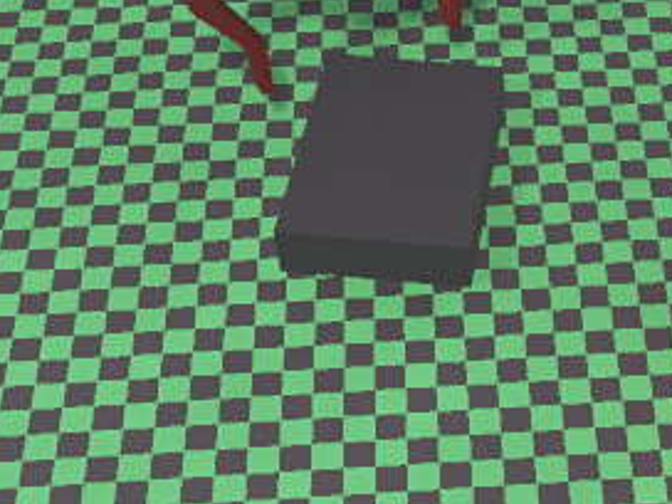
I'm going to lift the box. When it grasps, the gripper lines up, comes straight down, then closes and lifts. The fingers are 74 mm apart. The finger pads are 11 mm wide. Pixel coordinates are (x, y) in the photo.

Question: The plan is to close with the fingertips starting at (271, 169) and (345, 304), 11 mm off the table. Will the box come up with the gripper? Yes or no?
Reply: No
